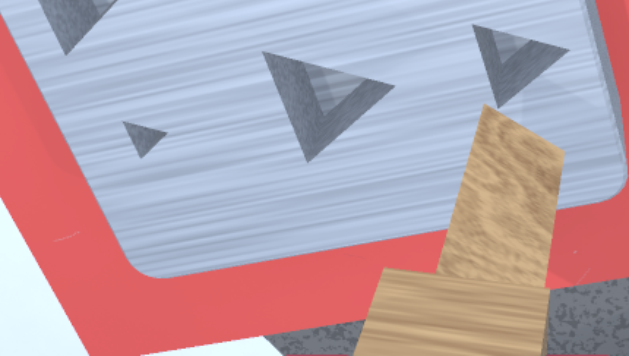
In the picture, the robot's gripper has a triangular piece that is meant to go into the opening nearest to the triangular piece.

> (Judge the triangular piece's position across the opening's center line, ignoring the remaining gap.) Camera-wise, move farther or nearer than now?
Nearer
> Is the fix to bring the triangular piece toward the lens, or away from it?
Toward the lens, 4.9 mm.
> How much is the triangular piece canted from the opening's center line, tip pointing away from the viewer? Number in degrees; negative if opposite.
-1
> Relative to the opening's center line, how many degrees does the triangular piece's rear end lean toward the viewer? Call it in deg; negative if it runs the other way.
-1
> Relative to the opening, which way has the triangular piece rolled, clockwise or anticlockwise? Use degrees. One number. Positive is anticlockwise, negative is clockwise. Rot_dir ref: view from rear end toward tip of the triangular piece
-16
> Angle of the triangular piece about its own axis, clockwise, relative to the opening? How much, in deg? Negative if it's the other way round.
+16
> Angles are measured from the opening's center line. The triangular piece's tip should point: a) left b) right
a
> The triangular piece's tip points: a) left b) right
b
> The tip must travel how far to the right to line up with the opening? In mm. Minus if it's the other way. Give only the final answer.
-0.6
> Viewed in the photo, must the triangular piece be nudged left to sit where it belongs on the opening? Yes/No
Yes
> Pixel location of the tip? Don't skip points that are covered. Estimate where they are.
(510, 143)
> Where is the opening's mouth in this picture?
(513, 61)
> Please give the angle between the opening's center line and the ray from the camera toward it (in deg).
30
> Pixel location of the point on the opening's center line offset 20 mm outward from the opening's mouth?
(509, 111)
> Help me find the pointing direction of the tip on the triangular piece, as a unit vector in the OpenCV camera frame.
[0.18, -0.46, 0.87]
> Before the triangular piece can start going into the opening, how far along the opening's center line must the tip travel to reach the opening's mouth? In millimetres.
23.6 mm
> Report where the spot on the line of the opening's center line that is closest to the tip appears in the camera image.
(509, 121)
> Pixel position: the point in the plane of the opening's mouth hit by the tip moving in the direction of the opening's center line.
(514, 81)
